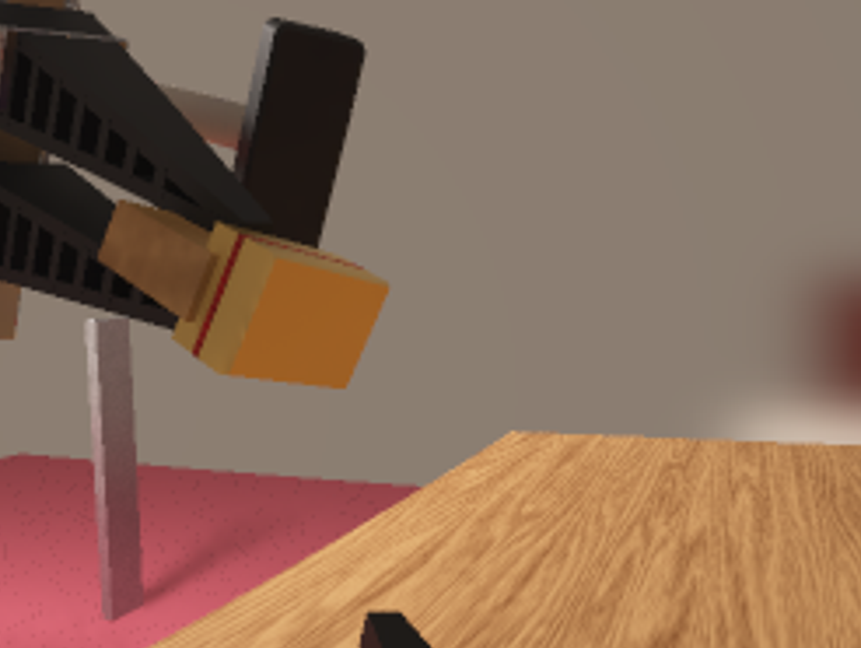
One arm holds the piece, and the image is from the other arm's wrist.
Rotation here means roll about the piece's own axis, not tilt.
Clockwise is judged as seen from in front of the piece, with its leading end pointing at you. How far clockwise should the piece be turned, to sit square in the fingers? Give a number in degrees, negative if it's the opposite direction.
-11
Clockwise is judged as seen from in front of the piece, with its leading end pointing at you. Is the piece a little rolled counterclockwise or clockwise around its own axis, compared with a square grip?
clockwise
